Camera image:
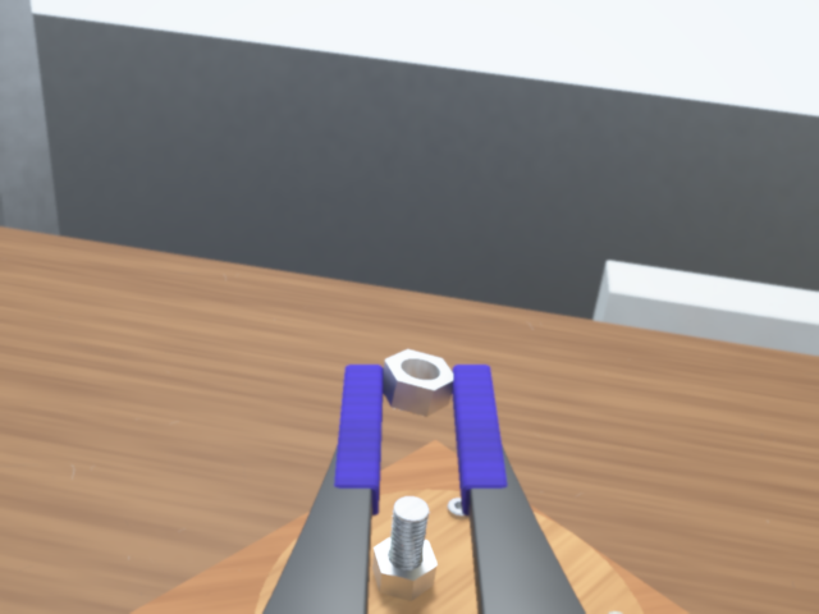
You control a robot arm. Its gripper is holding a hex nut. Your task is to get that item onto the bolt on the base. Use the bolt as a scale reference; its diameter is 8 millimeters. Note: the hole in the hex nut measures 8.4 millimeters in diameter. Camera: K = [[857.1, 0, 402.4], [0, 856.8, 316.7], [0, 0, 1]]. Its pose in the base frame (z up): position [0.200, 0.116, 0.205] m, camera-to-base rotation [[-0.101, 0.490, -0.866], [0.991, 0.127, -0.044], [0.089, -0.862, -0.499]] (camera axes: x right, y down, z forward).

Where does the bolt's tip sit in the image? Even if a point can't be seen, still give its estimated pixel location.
(411, 508)
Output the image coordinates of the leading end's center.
(413, 396)
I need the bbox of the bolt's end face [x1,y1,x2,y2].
[394, 496, 428, 520]
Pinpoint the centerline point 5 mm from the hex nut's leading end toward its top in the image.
(418, 376)
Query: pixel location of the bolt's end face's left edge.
(394, 505)
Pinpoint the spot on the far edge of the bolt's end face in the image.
(412, 496)
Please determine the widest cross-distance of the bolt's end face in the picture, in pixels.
35 px
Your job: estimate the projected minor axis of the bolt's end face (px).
24 px
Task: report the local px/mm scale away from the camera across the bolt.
3.2
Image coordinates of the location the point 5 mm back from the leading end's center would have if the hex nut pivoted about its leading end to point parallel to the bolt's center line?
(415, 376)
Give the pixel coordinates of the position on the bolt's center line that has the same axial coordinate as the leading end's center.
(424, 406)
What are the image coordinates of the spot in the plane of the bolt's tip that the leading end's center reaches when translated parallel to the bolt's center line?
(401, 497)
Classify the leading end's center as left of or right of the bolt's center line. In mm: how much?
left, 2.4 mm
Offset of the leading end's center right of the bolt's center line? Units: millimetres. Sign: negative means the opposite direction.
-2.4
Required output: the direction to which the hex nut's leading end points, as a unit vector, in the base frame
[0.05, -0.11, -0.99]
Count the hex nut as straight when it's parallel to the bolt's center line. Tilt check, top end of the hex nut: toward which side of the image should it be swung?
Left
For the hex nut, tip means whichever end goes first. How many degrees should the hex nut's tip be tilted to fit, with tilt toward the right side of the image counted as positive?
6.4°
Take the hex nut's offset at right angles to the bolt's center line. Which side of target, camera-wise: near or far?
Far.
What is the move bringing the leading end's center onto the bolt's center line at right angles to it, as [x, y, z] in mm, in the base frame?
[3.0, 2.4, 0.0]
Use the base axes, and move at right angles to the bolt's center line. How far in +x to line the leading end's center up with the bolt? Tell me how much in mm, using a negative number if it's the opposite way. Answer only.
3.0
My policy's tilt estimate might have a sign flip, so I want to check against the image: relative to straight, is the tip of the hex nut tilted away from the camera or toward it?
The tip is tilted toward the camera.
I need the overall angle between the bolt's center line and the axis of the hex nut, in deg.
7.0°
